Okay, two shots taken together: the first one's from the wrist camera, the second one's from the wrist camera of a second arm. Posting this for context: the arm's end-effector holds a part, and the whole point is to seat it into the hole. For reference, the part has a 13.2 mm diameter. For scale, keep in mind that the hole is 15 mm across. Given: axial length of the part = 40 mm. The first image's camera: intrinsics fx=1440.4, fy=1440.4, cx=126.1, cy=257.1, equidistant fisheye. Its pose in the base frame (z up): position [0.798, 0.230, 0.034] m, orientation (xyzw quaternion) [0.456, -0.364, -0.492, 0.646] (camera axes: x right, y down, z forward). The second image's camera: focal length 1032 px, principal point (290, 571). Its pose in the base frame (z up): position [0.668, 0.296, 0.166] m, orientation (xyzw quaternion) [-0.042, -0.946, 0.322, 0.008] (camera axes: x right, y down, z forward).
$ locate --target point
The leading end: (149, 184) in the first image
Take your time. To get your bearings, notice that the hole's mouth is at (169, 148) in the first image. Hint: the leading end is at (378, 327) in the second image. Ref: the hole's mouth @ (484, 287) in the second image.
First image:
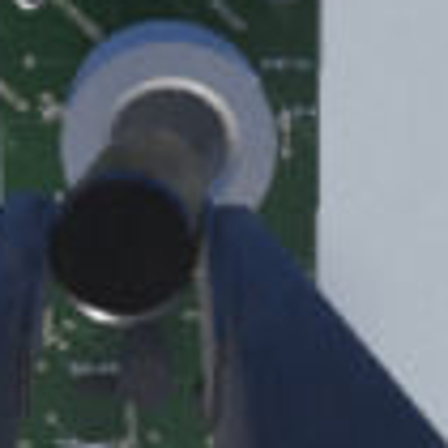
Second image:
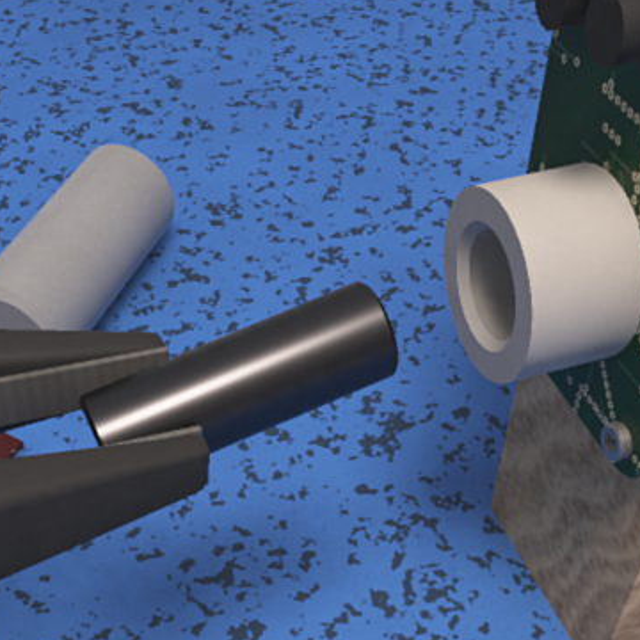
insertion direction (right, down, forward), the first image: [-0.01, -0.32, 0.95]
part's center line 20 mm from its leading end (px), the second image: (239, 385)
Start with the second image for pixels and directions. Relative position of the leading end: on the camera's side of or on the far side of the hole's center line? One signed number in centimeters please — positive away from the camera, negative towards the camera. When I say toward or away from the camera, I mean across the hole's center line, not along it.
-0.20
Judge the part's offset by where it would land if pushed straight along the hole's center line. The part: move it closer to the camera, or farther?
Farther
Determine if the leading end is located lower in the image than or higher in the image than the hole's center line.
lower
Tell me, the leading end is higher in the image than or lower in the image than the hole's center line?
lower
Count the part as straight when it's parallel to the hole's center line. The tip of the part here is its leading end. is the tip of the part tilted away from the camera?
no
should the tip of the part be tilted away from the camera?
yes
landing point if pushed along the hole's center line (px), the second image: (493, 300)
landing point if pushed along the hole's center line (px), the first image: (146, 148)
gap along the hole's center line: 1.67 cm
